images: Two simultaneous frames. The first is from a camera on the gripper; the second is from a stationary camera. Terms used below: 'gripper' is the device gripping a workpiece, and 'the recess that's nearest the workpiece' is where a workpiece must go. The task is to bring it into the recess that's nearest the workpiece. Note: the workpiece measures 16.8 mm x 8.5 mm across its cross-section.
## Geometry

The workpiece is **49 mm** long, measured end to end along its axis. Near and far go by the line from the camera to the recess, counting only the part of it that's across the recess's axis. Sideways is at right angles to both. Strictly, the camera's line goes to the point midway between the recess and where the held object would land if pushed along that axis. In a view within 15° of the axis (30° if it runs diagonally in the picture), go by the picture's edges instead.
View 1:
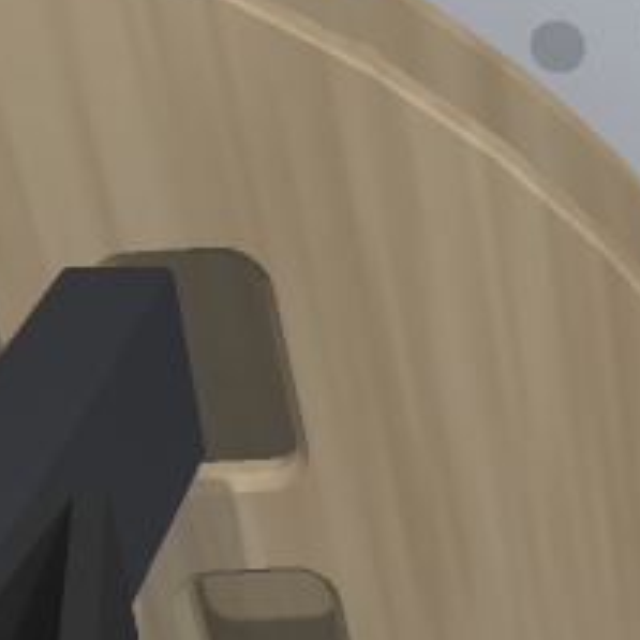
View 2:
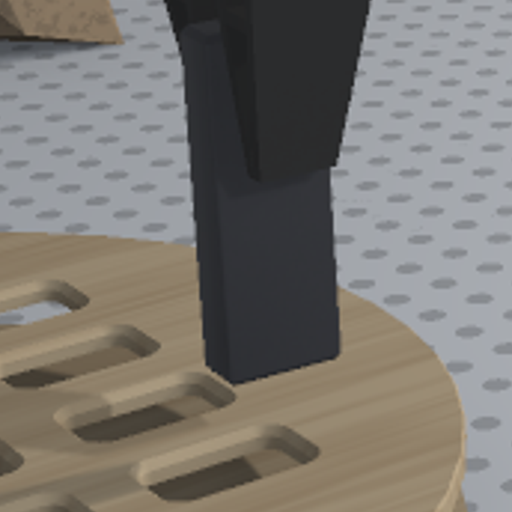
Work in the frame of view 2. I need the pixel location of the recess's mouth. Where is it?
(225, 461)

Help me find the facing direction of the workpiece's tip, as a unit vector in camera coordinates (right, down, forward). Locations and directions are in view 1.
[0.01, -0.50, 0.87]

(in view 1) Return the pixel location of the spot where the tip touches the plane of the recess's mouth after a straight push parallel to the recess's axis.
(178, 289)

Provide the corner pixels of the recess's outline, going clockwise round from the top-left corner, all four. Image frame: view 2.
(131, 468), (272, 424), (318, 455), (176, 501)

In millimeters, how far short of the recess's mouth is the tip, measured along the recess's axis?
11.8 mm

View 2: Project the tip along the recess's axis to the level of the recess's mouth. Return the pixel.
(279, 444)

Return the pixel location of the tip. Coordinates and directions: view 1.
(138, 359)

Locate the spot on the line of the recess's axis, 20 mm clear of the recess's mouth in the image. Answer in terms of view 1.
(135, 507)

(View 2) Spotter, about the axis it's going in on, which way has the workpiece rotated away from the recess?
Clockwise

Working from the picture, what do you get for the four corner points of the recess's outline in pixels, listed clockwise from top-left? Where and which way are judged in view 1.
(94, 268), (252, 258), (300, 477), (152, 485)

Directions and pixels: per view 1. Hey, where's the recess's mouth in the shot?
(200, 376)

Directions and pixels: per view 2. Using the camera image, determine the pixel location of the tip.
(274, 365)

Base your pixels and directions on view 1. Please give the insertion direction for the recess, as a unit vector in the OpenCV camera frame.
[-0.01, -0.50, 0.86]

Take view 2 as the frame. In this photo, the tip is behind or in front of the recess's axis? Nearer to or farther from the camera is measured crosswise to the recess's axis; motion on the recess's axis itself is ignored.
behind

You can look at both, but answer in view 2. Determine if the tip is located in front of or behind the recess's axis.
behind

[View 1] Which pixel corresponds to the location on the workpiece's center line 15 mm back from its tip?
(77, 463)

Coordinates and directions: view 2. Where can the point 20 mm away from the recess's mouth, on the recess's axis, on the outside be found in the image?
(215, 325)

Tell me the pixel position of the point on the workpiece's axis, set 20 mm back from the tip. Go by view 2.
(264, 228)
